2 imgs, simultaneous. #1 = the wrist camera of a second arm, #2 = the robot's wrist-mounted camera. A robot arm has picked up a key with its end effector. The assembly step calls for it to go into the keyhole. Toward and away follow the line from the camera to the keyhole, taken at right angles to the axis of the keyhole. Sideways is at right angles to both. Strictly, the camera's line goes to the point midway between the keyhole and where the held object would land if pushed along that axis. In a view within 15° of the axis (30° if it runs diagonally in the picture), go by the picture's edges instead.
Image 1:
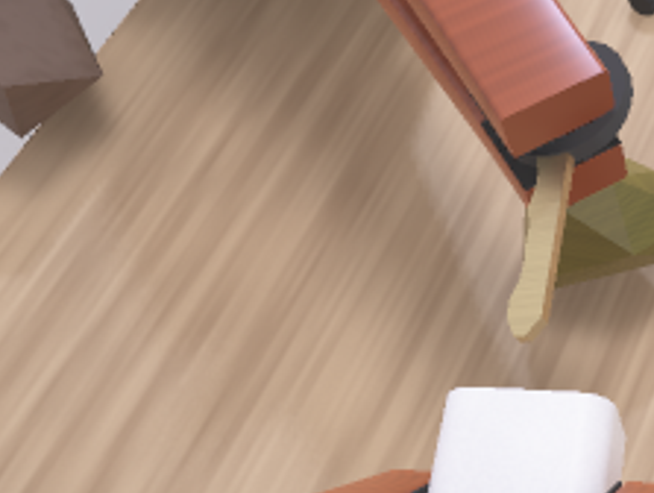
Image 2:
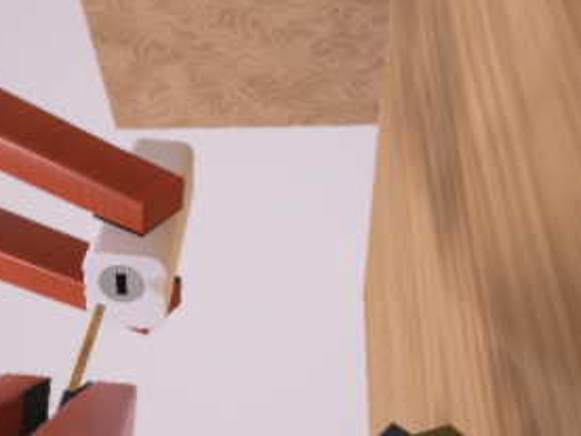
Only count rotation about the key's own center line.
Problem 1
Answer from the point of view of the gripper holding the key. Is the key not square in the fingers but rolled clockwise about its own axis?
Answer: Yes
